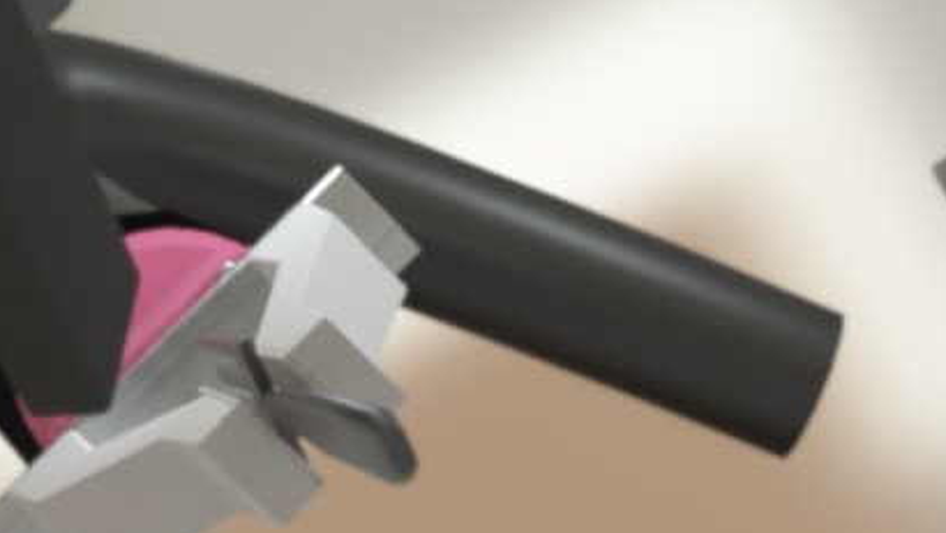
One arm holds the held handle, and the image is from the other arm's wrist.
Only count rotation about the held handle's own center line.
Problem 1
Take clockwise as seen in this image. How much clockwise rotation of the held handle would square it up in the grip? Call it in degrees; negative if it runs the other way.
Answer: -21

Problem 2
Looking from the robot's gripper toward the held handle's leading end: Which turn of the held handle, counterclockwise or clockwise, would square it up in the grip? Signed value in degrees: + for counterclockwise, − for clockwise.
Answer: -21

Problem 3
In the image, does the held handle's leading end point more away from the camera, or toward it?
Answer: toward
